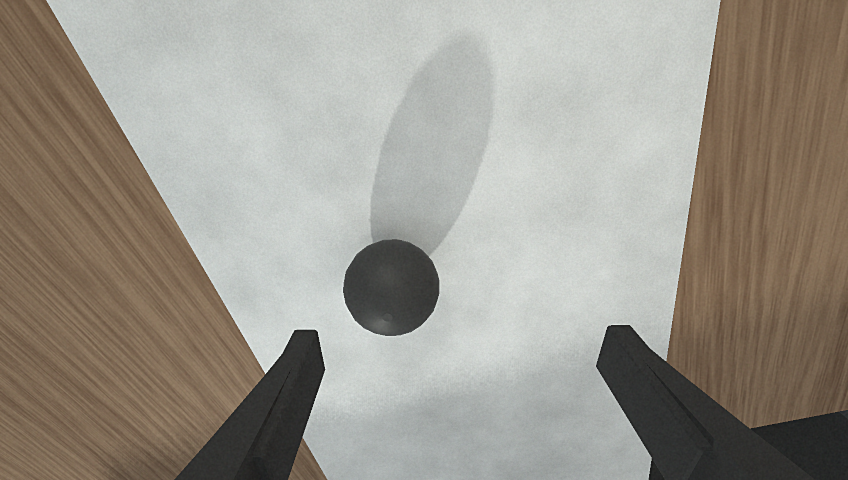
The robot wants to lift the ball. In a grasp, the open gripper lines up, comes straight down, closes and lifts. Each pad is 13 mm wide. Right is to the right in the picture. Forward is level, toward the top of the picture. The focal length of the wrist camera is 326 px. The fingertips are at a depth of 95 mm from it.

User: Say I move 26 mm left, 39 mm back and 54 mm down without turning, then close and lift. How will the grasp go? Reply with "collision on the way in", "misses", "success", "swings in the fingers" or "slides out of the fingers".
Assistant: slides out of the fingers

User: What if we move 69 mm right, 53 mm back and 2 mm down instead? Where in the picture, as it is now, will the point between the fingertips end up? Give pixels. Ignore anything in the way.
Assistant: (642, 454)

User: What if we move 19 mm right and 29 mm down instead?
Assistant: (502, 290)

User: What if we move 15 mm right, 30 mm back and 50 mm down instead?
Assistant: (478, 317)

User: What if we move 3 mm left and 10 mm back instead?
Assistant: (448, 372)
